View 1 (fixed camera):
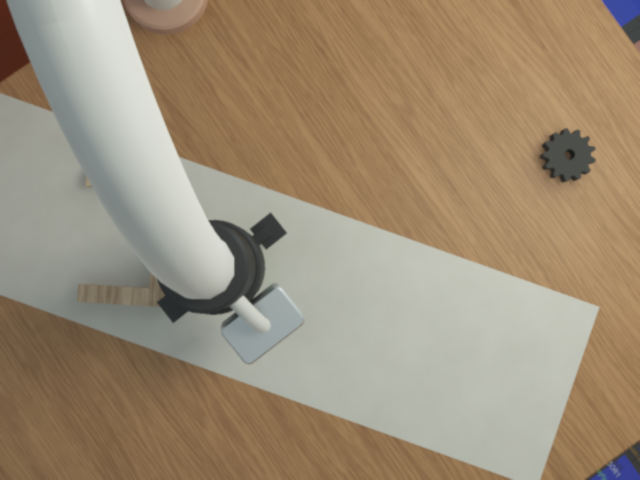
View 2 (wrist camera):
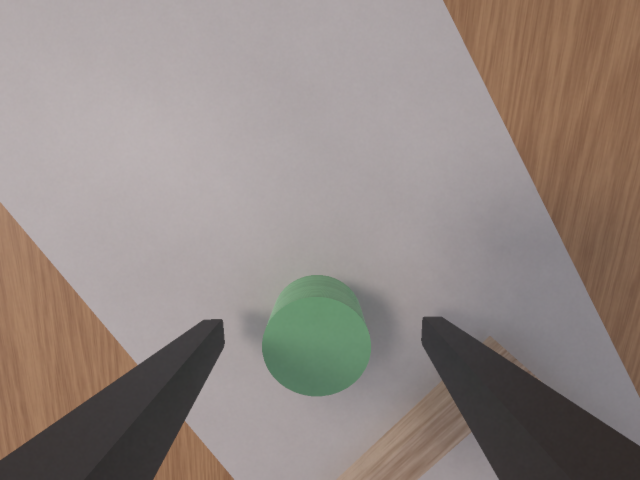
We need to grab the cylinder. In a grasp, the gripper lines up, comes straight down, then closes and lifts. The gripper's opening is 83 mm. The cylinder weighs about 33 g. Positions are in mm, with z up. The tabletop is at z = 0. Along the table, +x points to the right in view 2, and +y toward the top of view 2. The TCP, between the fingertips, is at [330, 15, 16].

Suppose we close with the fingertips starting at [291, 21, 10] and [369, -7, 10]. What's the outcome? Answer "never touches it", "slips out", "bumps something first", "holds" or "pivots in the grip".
holds
